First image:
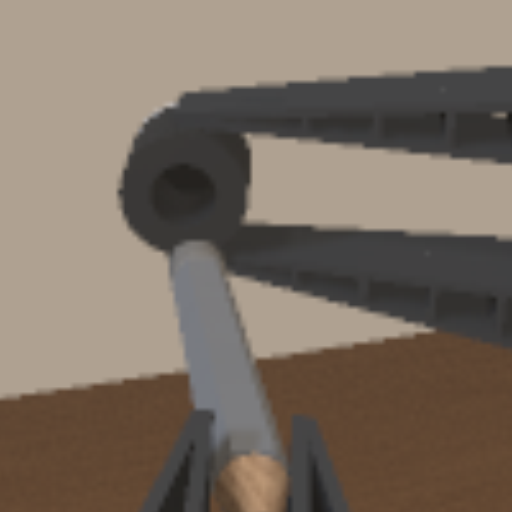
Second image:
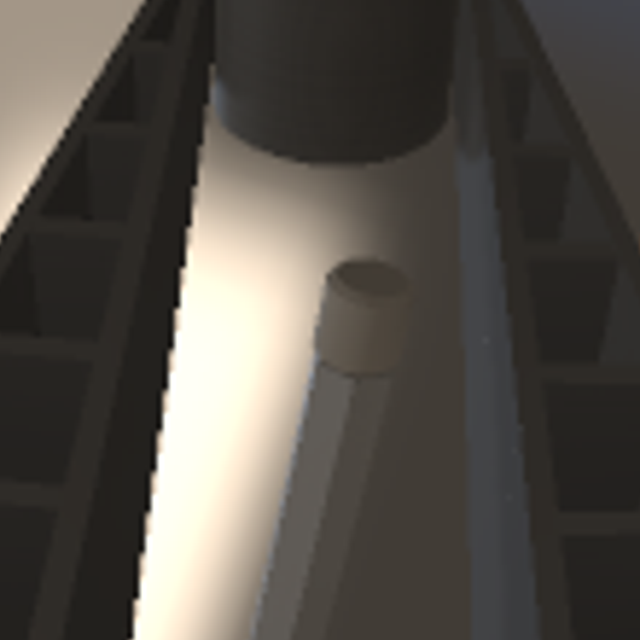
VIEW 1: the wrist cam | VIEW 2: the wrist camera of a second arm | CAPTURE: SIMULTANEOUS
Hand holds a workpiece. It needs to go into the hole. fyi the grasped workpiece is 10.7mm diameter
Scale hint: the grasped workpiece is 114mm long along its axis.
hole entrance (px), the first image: [183, 195]
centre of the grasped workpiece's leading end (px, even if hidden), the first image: [196, 265]
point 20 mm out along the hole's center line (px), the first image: [175, 232]
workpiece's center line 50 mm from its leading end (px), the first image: [218, 352]
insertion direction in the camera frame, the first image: [0.07, -0.39, 0.92]
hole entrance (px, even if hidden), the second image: [332, 100]
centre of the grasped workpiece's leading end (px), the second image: [372, 277]
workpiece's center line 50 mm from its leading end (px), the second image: [298, 586]
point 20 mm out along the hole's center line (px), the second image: [324, 242]
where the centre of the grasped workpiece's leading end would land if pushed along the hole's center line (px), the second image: [383, 122]
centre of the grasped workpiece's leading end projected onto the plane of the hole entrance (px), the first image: [202, 223]
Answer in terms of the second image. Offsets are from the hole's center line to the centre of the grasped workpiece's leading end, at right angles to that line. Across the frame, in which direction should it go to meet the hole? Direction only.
left
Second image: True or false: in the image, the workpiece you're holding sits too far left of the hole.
False
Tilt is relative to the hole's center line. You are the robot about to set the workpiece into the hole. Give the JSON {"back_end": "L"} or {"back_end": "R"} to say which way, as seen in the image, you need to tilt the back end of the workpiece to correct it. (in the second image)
{"back_end": "R"}
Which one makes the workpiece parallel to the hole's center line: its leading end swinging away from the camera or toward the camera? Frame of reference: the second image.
toward
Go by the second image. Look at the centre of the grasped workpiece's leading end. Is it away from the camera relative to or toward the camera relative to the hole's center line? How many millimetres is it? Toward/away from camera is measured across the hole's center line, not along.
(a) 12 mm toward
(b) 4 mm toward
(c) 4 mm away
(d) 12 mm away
b
